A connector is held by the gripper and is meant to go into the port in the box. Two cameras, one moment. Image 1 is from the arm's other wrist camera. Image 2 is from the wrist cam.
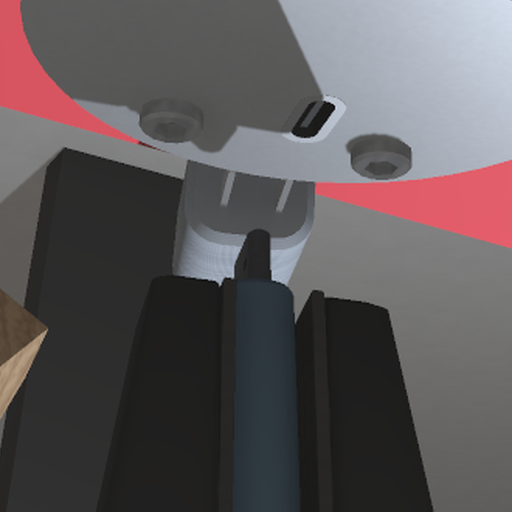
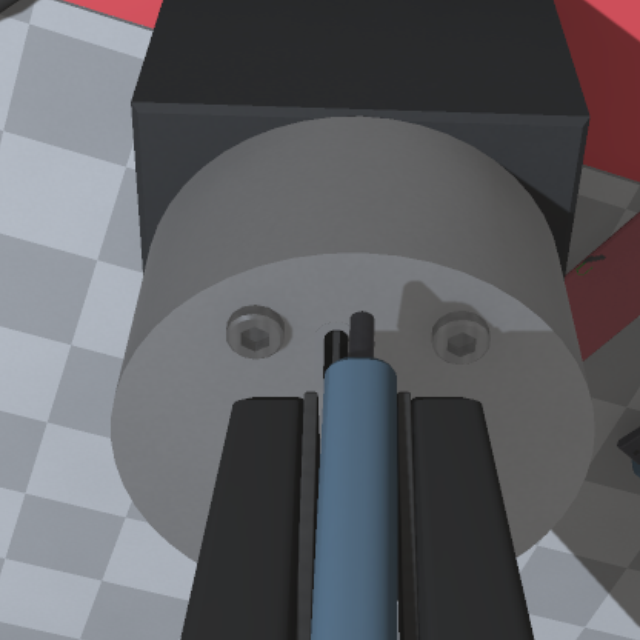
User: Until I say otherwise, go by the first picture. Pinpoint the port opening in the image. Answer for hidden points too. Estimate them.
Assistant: (312, 119)
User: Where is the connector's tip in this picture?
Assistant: (252, 248)
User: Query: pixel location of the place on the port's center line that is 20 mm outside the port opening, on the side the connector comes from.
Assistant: (305, 302)
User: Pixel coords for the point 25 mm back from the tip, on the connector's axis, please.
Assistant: (253, 473)
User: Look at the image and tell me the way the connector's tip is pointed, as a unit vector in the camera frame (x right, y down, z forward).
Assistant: [-0.01, -0.75, 0.66]
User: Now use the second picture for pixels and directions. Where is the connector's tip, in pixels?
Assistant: (362, 335)
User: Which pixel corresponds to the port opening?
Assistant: (335, 358)
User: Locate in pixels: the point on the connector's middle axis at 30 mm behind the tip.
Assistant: (355, 608)
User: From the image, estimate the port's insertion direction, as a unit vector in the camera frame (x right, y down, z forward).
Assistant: [0.00, -0.54, 0.84]
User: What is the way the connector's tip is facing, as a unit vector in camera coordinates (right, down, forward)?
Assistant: [0.02, -0.68, 0.73]
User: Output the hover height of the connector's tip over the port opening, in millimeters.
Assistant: 10 mm
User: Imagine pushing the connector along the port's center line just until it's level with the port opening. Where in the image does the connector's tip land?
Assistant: (361, 275)
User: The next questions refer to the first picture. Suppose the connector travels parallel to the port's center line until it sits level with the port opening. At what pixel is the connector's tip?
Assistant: (257, 163)
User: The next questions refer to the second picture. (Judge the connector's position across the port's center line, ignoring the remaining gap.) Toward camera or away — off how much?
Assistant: 12 mm toward the camera.
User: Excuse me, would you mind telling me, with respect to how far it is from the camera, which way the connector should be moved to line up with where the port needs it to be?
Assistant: Farther from the camera
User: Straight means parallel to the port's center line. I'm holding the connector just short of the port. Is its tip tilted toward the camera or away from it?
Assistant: Toward the camera.
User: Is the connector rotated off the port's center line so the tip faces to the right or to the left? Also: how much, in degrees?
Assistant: Right, 1.1°
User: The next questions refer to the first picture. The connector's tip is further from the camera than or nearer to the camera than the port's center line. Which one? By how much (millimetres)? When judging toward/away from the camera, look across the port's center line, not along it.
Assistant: Further, 11 mm
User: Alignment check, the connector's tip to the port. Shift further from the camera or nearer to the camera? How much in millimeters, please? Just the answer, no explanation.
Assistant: Nearer, 11 mm
